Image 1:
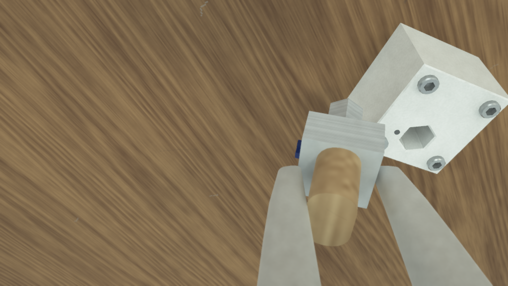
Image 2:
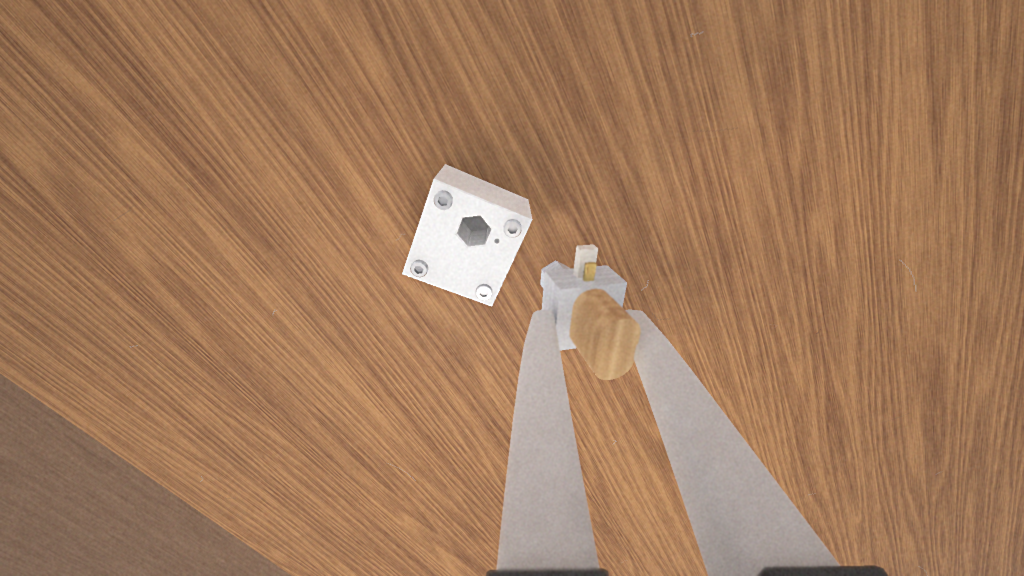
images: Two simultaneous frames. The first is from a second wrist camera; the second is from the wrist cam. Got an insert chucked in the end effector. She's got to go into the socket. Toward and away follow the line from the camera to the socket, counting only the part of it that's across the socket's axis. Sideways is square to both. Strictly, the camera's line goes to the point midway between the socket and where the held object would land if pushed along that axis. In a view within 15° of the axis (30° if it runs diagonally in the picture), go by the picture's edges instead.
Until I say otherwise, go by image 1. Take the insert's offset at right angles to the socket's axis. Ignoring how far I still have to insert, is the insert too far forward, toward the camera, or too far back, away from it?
It's too far forward.

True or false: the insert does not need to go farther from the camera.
False

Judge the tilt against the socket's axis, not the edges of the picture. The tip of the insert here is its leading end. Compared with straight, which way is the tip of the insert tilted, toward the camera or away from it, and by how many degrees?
Away from the camera, 7.8°

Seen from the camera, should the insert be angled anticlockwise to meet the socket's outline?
No

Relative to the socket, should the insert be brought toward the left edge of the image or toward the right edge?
It should be brought toward the right edge.

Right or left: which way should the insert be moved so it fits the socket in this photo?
right

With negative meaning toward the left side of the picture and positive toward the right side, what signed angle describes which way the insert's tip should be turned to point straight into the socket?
-12.6°

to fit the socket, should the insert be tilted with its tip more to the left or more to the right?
left

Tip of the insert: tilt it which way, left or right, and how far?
12.6° to the left
